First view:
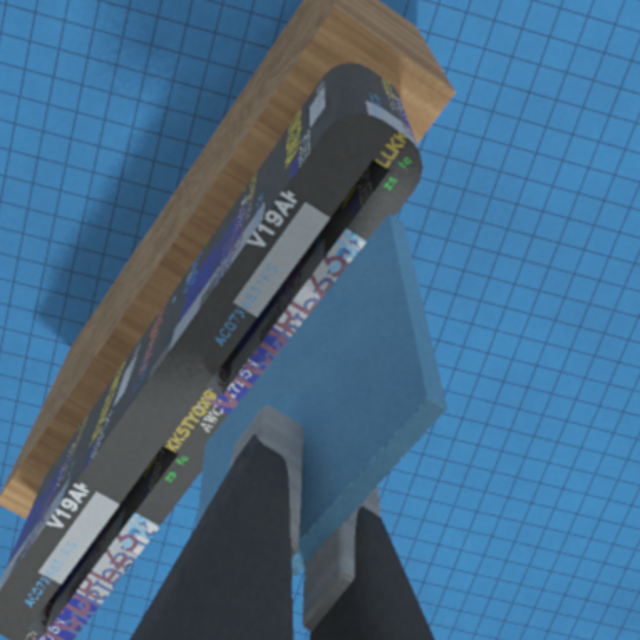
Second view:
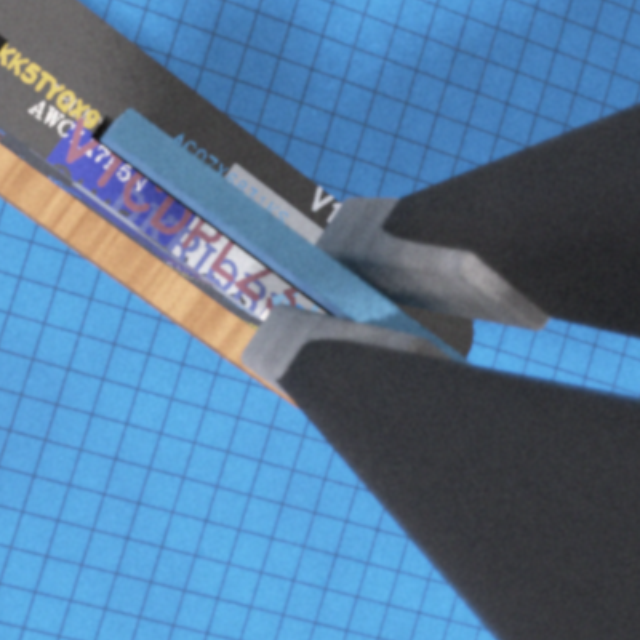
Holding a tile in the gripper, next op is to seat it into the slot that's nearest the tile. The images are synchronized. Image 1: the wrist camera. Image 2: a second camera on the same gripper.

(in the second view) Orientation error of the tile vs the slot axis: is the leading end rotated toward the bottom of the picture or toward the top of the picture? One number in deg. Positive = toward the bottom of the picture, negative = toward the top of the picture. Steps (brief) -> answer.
Leading end at (289,266)
50 mm back along its center line: (373,313)
If it were straight, that would be at (425,304)
The difference has a component of 8.5 px toward the bottom of the picture
At about 10.06 px/mm, that's 8.5 / 10.06 = 0.8 mm
Its rear end leans asin(0.8 / 50) = 1° that way, so its leading end points toward the top of the picture
Answer: -1
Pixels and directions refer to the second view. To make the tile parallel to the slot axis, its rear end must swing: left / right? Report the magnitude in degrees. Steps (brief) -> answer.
Leading end at (289,266)
50 mm back along its center line: (373,313)
If it were straight, that would be at (425,304)
The difference has a component of 51.8 px left
At about 9.5 px/mm, that's 51.8 / 9.5 = 5.5 mm
Its rear end leans asin(5.5 / 50) = 6° that way, so its leading end points right
Answer: 6 degrees right
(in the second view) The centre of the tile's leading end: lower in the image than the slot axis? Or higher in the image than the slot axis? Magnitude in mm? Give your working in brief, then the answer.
Leading end at (289,266), slot at (260,247)
Gap along the axis ≈ 23.1 mm
Pushed straight in, it lands at (249,254)
Its miss has a component of 7.4 px toward the bottom of the picture
Scale that way ≈ 6.36 px/mm
Offset = 7.4 / 6.36 = 1.2 mm
Answer: 1.2 mm lower
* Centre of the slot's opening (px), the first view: (294,282)
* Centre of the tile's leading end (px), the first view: (299,339)
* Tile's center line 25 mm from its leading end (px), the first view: (300,419)
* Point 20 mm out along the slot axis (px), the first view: (292,323)
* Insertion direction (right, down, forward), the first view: [-0.01, -0.36, 0.93]
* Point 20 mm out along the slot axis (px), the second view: (295,256)
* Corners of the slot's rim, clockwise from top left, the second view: (106,114), (419,350), (405,372), (89,136)
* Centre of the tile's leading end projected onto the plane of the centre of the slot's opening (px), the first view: (300,290)
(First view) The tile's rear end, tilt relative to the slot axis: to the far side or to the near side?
Far side
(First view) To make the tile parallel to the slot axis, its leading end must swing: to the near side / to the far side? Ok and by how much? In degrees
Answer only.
6 degrees to the far side
